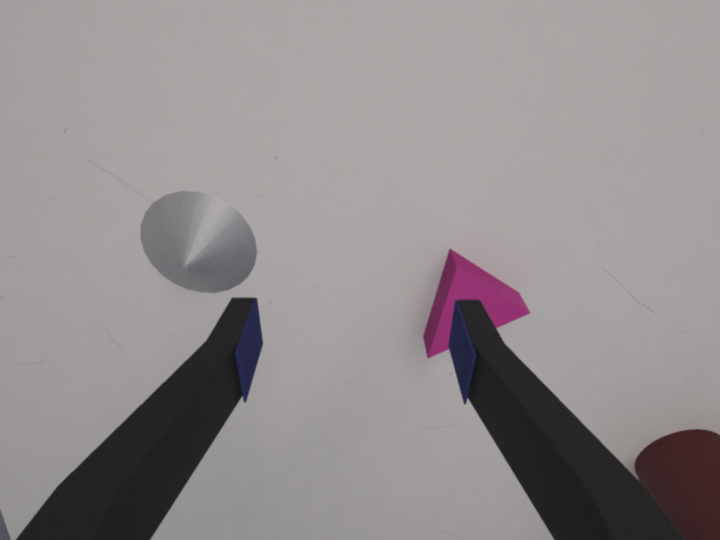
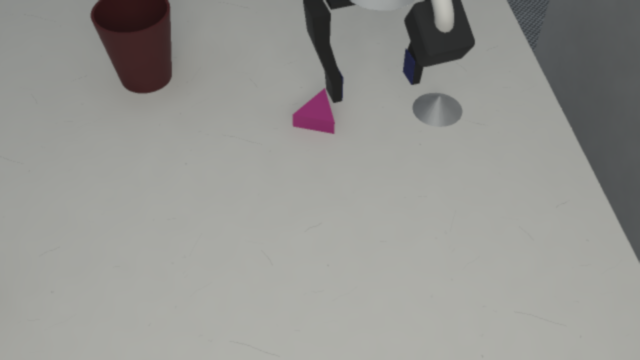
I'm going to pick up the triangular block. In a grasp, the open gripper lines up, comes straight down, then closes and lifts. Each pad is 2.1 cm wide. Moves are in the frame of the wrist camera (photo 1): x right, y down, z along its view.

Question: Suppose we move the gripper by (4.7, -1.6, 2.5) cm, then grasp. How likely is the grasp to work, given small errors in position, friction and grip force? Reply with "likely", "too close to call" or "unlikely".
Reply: too close to call

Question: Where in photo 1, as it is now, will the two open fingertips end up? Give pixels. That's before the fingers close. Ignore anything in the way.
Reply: (382, 277) and (547, 279)

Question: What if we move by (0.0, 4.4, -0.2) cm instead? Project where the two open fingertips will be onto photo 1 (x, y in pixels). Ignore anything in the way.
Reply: (258, 442) and (452, 443)

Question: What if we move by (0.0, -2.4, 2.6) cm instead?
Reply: (274, 257) and (438, 259)

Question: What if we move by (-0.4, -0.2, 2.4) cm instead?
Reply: (263, 309) and (429, 310)

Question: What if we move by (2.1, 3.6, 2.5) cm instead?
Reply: (322, 398) and (486, 399)
